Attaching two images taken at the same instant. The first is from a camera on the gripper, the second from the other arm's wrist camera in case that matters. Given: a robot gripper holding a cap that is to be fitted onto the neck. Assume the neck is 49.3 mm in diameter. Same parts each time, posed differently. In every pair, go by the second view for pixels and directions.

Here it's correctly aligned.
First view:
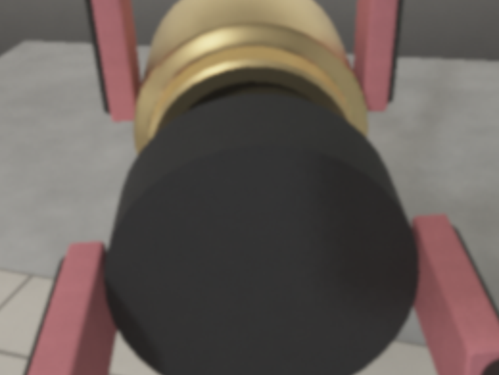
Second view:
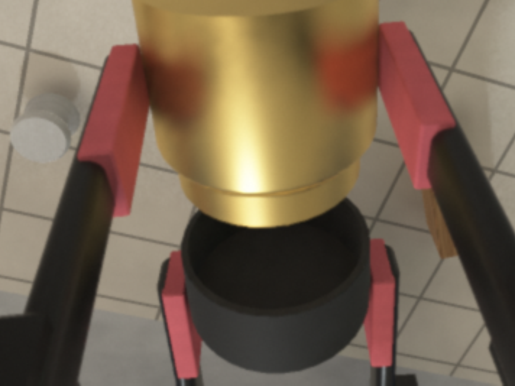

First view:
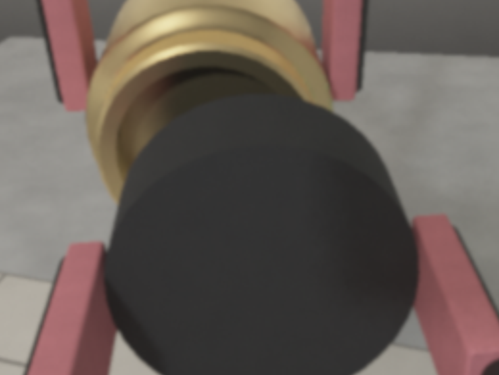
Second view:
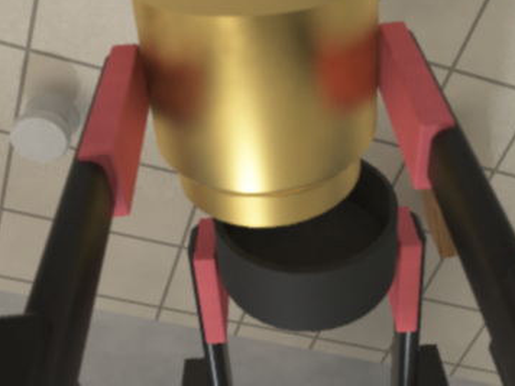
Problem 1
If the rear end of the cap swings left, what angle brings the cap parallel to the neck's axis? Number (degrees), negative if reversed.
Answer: 0
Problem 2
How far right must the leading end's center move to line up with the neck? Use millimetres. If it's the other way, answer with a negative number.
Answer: -9
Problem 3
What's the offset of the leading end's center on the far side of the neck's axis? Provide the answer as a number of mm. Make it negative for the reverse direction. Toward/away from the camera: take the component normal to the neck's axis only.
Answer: +7
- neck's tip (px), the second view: [269, 165]
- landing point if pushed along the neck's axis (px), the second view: [301, 149]
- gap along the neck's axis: 19 mm

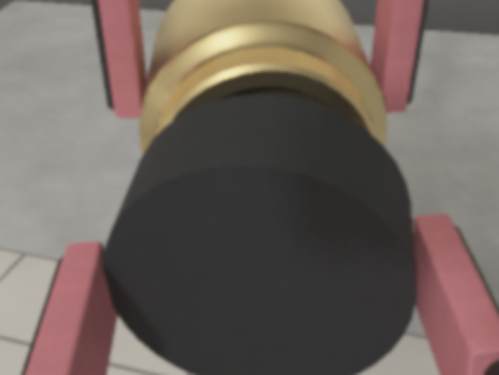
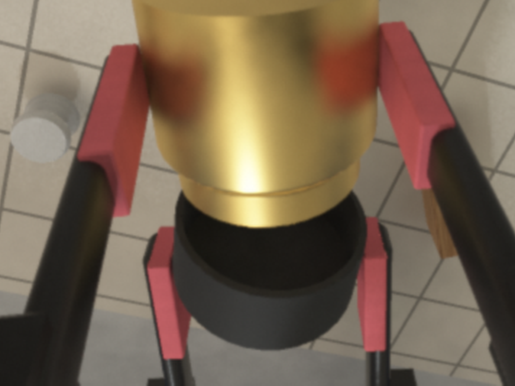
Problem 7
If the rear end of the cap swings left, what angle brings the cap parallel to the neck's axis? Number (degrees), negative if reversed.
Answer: -9
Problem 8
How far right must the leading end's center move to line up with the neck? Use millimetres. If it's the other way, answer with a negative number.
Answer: 0
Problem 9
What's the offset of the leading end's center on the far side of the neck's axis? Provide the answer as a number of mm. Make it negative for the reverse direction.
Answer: 0
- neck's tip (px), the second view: [269, 165]
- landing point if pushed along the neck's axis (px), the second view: [268, 165]
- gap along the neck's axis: 17 mm

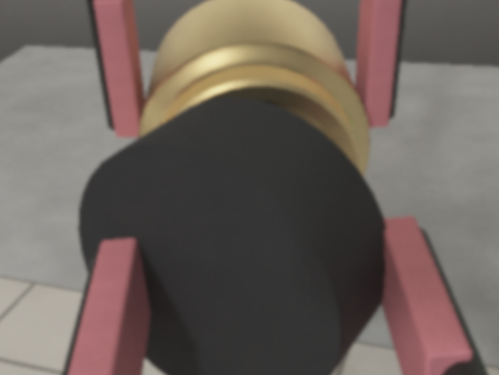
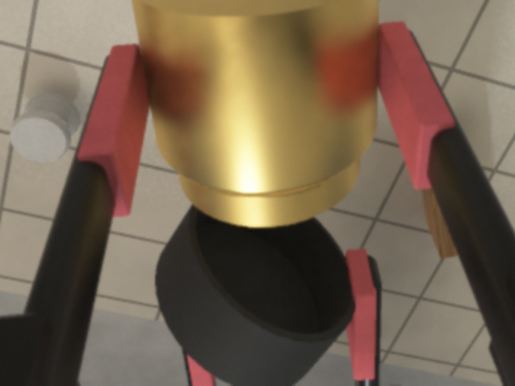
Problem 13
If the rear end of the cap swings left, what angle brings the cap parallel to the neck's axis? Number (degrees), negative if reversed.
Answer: -33
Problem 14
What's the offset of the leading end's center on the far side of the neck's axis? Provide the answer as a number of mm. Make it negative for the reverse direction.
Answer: -4
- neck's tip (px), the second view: [269, 165]
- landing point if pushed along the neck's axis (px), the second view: [269, 174]
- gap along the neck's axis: 27 mm
